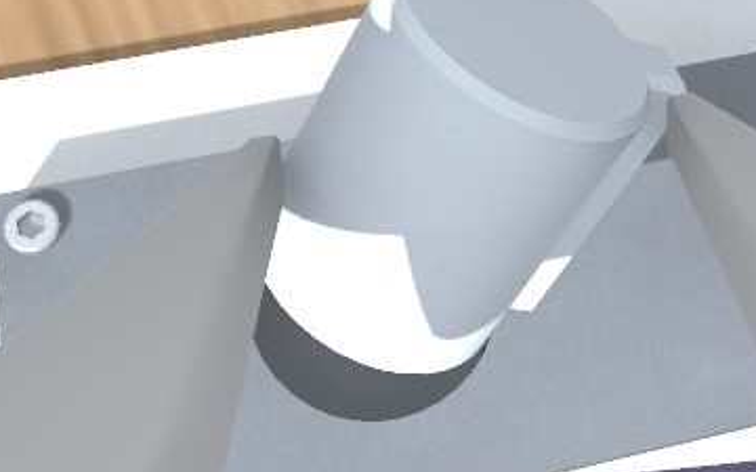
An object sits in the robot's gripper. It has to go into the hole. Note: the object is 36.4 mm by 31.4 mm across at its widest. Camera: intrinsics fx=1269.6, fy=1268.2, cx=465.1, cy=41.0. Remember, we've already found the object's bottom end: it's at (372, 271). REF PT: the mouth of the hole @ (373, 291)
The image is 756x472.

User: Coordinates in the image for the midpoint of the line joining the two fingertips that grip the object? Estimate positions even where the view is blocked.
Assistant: (473, 140)
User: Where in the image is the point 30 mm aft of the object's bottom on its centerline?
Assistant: (486, 90)
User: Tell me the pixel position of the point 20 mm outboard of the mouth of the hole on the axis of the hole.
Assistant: (377, 255)
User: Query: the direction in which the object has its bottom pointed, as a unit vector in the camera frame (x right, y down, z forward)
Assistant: [-0.45, 0.74, 0.50]
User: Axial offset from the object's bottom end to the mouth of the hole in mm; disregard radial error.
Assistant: Unclear when looking along the axis: probably 0 to 16 mm. A look from the side would help.
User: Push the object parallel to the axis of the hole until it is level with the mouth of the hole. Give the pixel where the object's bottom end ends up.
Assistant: (370, 291)
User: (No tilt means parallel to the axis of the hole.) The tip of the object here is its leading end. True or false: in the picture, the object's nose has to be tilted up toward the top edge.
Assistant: True
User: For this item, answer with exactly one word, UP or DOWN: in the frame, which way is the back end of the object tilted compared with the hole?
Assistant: UP
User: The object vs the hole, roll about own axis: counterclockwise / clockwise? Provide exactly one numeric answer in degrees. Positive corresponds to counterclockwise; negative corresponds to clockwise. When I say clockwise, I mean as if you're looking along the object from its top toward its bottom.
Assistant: -7
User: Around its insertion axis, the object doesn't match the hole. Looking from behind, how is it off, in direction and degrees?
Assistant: Clockwise by 7°
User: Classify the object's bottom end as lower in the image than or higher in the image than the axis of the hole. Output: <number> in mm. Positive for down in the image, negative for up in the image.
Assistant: 0.0
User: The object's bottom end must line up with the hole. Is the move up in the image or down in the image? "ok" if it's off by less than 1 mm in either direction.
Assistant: ok
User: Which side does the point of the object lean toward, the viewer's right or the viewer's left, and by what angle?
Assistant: The viewer's left, 22°
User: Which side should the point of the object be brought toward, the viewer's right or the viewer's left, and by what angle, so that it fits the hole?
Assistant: The viewer's right, 22°
